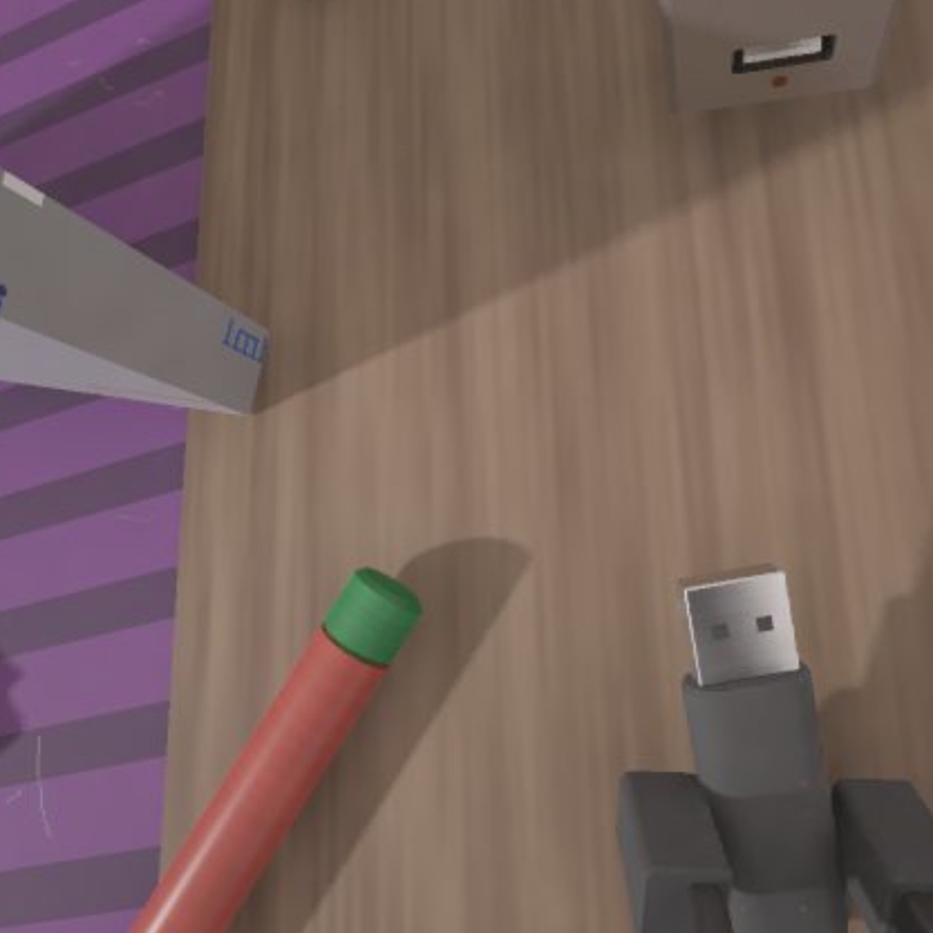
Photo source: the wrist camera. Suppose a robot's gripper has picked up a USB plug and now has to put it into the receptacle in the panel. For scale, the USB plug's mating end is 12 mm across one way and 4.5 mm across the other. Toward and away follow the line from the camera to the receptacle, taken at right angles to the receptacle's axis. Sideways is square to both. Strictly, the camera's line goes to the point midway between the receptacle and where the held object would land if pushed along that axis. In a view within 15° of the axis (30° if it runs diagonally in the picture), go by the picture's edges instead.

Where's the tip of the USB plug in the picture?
(728, 575)
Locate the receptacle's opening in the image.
(782, 55)
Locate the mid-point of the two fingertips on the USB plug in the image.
(760, 807)
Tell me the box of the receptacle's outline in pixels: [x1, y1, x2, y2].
[731, 33, 837, 75]
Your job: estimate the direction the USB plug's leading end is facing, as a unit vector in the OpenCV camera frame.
[-0.18, -0.98, -0.06]
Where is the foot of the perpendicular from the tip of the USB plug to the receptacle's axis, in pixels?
(817, 576)
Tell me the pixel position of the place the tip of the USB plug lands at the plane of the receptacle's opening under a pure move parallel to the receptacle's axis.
(706, 75)
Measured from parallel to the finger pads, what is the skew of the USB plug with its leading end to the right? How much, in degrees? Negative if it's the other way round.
-12
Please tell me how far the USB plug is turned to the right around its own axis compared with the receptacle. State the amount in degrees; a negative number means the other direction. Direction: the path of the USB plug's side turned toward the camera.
16
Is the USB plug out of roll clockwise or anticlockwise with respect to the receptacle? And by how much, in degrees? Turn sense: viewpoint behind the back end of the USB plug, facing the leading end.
Clockwise, 16°
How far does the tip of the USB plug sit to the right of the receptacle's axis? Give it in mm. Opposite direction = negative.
-9.7
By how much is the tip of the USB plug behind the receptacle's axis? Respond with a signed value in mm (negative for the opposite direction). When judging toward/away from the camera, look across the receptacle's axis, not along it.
1.1
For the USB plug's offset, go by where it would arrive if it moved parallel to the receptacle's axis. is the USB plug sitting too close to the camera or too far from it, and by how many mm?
too far from the camera, 1.1 mm
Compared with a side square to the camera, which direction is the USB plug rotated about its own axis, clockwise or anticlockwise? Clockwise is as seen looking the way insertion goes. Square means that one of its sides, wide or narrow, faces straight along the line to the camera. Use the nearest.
Clockwise
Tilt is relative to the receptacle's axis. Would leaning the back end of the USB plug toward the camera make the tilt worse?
No
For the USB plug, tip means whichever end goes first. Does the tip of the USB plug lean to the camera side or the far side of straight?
It leans to the camera side, by 19°.
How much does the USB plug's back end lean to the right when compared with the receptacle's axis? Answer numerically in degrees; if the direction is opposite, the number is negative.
5
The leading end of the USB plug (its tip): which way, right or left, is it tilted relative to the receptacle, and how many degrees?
Left, 5°
